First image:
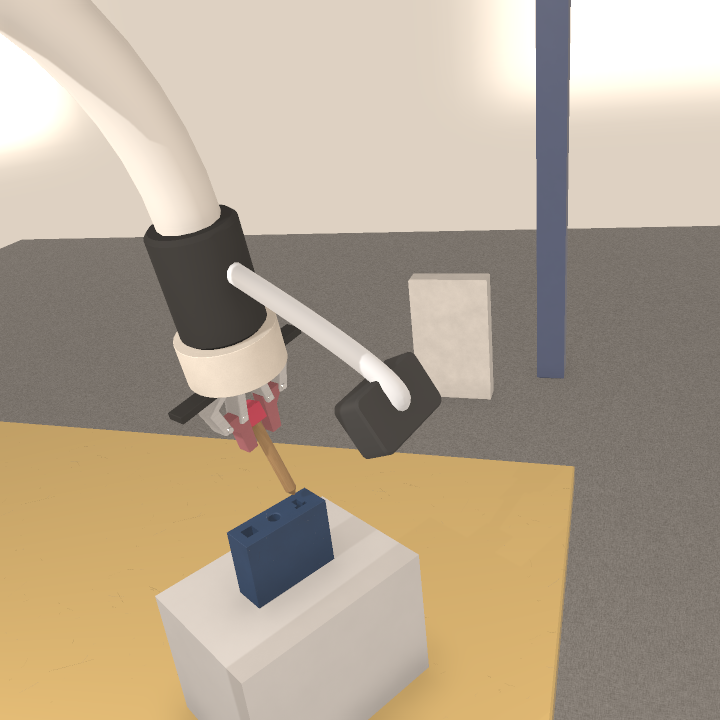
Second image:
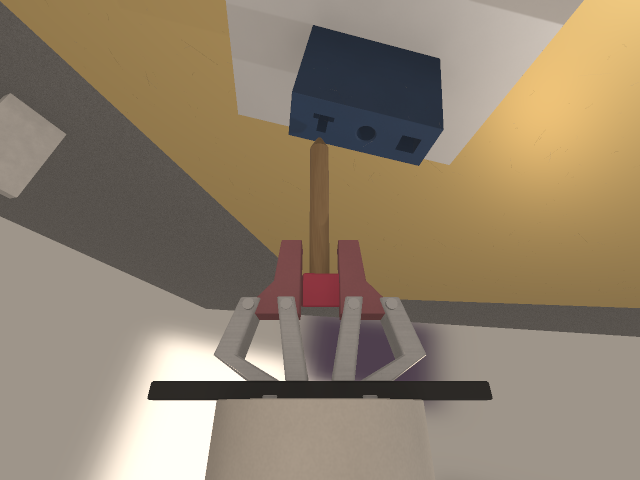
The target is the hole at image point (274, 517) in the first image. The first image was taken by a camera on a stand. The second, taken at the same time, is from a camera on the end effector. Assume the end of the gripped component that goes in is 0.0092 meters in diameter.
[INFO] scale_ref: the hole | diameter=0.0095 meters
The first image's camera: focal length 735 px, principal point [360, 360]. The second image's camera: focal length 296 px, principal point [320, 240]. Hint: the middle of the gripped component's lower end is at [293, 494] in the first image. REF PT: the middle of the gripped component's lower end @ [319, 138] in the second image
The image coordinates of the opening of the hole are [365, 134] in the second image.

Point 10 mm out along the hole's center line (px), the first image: [272, 506]
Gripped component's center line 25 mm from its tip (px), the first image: [279, 468]
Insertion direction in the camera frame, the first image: [0.11, 0.90, 0.42]
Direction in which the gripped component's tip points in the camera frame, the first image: [0.40, 0.85, 0.34]
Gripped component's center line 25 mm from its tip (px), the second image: [319, 184]
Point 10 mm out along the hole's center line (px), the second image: [363, 148]
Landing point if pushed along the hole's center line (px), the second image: [321, 128]
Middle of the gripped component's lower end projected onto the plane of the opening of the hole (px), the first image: [295, 501]
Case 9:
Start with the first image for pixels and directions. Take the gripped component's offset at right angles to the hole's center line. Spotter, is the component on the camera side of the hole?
No
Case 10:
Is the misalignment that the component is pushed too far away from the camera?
Yes
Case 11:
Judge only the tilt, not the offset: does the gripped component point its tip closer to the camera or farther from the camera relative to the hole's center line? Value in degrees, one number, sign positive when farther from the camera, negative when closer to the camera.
-6.5
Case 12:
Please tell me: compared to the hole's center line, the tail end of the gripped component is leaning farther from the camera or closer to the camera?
Farther
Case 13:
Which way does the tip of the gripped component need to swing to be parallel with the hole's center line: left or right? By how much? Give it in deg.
16.7 deg left
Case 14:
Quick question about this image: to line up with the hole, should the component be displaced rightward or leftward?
It should be displaced leftward.
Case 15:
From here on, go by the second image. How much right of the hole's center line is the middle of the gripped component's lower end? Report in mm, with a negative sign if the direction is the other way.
-23
